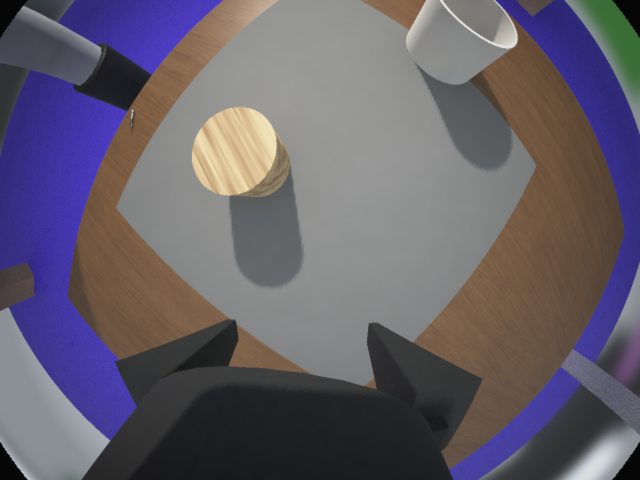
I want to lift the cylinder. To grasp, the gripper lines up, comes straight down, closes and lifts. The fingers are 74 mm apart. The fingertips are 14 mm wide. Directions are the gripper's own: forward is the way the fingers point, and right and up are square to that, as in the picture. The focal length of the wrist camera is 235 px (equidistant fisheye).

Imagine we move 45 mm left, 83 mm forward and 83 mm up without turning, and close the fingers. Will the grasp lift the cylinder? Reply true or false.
true

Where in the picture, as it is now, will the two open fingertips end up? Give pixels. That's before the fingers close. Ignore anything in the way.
[216, 190] and [298, 187]

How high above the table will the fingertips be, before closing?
25 mm

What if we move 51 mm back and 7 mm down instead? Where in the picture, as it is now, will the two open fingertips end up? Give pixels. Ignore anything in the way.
[205, 400] and [387, 409]

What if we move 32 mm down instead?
[244, 371] and [362, 374]

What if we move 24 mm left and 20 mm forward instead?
[213, 311] and [323, 317]

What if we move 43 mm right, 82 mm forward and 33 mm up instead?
[314, 247] and [399, 247]
